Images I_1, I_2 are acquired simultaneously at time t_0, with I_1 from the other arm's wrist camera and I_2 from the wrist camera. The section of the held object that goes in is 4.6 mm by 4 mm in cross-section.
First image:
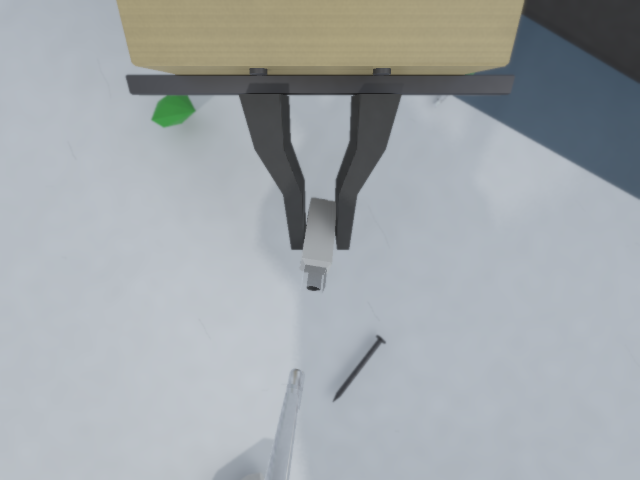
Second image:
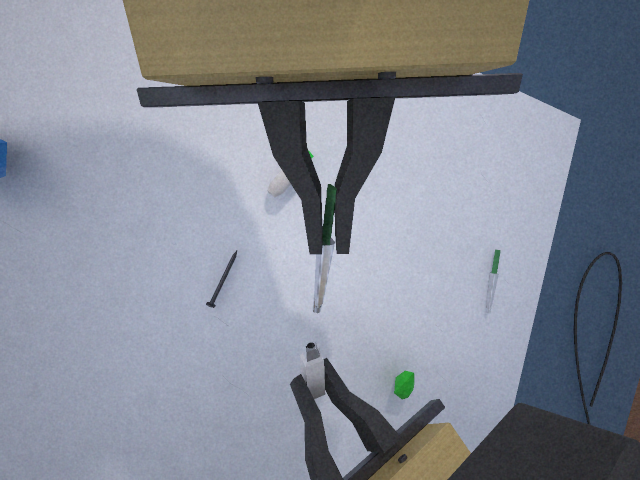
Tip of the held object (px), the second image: (317, 311)

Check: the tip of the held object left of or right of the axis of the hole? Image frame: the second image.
Right

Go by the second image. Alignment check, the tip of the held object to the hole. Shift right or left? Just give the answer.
Left
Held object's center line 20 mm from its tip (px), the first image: (281, 455)
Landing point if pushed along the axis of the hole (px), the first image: (308, 280)
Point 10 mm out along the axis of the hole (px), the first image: (309, 315)
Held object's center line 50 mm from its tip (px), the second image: (327, 226)
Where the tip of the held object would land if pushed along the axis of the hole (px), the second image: (319, 352)
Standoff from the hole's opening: 28.6 mm
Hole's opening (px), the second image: (310, 345)

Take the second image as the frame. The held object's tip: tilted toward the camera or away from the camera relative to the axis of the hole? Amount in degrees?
Away, 7 degrees

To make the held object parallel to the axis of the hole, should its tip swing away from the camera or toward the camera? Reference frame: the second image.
Toward
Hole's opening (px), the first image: (312, 288)

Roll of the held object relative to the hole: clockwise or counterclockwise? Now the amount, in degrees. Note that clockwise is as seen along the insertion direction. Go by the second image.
Hard to tell from this view: probably between 18 degrees clockwise and 17 degrees counterclockwise. A closer look or another angle would help.

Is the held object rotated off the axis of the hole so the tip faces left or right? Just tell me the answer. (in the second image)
Left

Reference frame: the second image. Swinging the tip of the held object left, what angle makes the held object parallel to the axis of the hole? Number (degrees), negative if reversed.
-7
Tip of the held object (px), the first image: (296, 370)

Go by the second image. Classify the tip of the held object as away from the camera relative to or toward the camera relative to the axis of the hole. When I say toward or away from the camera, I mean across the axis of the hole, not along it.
Toward

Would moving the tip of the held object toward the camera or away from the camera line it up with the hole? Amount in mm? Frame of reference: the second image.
Away, 5.4 mm
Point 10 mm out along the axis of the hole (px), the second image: (310, 332)

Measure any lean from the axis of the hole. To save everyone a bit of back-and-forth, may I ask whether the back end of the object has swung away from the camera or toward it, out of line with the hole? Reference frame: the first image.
Toward

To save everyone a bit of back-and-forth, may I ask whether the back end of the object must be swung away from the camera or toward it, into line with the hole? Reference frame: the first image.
Away
